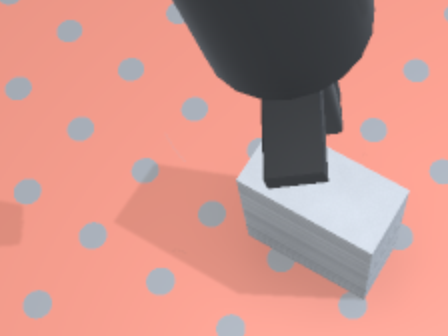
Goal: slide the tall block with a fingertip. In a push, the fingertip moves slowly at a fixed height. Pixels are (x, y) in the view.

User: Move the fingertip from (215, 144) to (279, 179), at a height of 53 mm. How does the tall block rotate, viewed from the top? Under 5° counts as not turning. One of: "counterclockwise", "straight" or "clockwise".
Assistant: straight
